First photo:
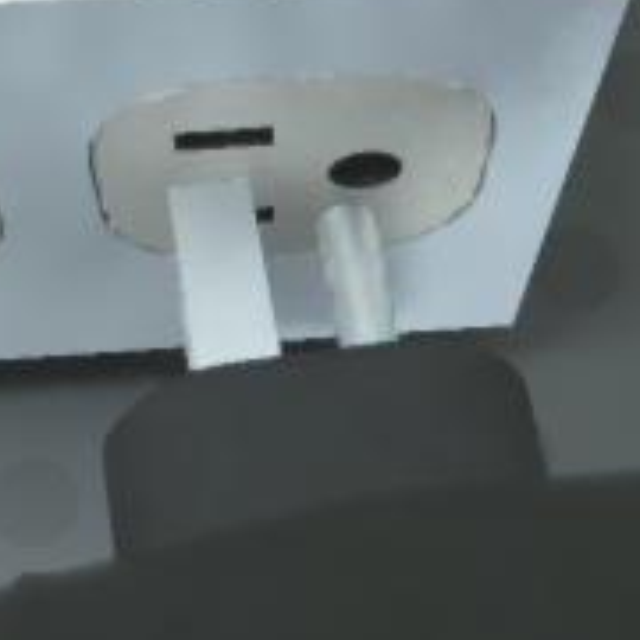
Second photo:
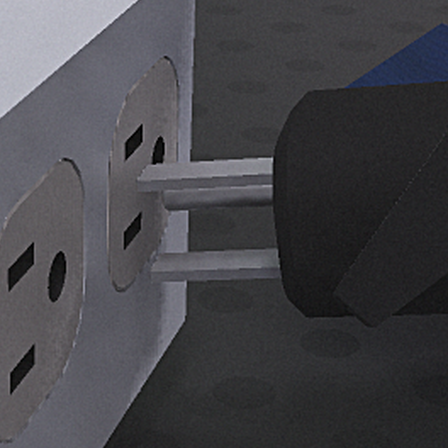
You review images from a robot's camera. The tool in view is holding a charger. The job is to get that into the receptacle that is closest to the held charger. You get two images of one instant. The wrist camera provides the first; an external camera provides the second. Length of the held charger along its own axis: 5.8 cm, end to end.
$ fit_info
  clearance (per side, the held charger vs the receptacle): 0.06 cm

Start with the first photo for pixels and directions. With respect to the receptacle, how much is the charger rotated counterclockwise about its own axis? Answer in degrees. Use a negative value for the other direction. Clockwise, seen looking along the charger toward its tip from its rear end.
-1

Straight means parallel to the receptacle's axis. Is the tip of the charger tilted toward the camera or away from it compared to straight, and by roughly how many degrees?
Away from the camera, 9°

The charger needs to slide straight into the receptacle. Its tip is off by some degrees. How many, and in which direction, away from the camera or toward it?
9 degrees, away from the camera.

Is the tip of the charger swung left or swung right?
It's swung left.

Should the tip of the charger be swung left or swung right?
It should be swung right.

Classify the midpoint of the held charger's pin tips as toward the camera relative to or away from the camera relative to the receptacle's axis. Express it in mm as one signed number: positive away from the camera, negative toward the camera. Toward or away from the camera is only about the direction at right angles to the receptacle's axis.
4

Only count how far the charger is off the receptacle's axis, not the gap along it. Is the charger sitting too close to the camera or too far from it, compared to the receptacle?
Too far

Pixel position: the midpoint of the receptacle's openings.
(291, 175)

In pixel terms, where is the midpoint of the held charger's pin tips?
(272, 226)

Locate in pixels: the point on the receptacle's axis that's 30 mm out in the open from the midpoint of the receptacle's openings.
(318, 540)

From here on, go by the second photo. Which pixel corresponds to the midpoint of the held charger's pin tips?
(155, 209)

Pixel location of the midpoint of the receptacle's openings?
(145, 173)

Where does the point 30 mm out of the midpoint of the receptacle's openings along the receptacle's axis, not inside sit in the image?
(366, 203)

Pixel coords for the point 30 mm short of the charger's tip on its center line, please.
(379, 198)

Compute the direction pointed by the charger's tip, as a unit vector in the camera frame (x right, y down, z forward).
[-0.96, 0.05, 0.29]

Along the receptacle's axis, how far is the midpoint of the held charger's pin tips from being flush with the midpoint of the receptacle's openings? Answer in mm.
2 mm

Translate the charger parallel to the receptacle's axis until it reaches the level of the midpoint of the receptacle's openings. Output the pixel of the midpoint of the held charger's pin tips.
(140, 207)

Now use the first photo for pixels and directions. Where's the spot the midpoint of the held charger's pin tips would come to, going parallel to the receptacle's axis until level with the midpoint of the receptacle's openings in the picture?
(270, 203)

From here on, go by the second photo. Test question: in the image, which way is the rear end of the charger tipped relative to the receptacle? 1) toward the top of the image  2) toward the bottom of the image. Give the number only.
1

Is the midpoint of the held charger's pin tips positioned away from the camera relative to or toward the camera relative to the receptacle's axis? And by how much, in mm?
0 mm
